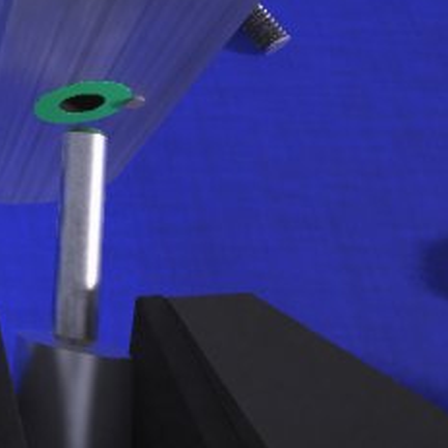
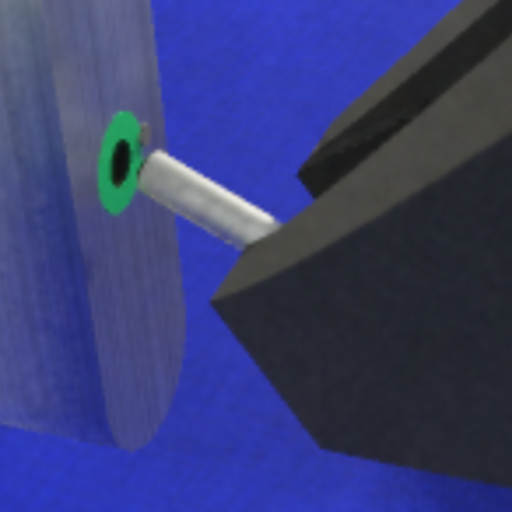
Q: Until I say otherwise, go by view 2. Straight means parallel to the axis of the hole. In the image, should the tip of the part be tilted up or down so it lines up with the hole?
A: down

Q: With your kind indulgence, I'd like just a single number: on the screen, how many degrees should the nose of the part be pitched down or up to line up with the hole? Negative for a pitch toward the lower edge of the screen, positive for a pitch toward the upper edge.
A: -19.6°
